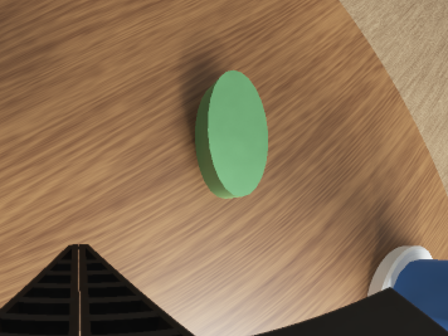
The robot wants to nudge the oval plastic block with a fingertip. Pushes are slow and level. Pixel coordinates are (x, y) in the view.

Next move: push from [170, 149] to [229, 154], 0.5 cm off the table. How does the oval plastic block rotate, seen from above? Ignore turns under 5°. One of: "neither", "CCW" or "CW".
CCW
